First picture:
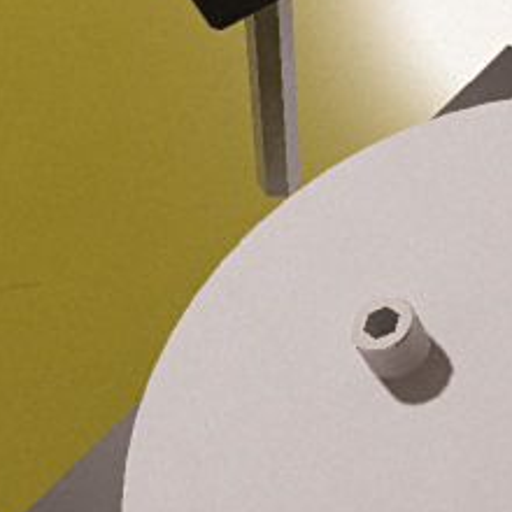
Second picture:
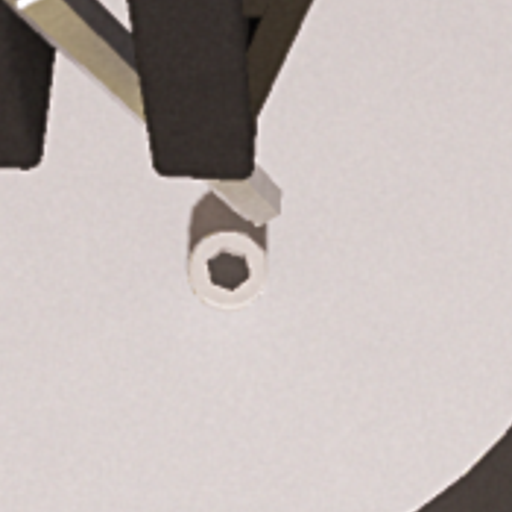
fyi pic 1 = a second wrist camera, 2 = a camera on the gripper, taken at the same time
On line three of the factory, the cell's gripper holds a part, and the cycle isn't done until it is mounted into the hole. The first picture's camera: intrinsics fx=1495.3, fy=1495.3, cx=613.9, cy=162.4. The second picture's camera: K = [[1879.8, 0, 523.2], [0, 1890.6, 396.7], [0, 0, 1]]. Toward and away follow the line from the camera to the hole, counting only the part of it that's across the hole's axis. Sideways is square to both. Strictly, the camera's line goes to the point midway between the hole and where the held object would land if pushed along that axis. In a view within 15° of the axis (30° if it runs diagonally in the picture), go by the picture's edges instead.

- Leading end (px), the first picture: (279, 184)
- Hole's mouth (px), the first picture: (381, 322)
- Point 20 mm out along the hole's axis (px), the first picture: (329, 237)
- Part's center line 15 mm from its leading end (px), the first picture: (273, 90)
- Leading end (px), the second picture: (260, 202)
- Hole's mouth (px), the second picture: (228, 268)
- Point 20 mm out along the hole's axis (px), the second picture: (233, 250)
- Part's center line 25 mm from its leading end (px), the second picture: (182, 126)
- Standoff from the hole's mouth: 35.7 mm
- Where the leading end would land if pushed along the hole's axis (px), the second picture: (247, 242)
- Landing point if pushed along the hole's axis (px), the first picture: (380, 345)
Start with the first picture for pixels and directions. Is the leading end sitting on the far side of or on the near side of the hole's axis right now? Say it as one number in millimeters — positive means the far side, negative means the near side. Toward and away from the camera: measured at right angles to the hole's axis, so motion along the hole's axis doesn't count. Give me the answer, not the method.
-3.3
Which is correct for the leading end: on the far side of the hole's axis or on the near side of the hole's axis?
Near side
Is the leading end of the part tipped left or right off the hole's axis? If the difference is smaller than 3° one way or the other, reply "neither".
Left
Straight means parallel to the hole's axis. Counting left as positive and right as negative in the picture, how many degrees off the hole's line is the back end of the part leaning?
-18.9°
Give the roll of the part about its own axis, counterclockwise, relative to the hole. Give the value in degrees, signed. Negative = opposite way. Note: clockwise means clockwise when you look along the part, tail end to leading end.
-13.8
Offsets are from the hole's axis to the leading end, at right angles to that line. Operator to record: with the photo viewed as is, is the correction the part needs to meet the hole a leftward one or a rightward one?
Rightward
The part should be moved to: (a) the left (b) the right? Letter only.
b
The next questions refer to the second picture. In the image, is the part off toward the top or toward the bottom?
Top
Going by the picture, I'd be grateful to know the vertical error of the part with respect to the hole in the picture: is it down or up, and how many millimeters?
Up, 3.1 mm
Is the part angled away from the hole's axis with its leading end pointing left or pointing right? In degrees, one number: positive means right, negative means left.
+18.0
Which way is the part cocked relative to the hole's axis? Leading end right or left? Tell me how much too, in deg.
18.0° right
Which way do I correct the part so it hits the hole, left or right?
left
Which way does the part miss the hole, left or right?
right
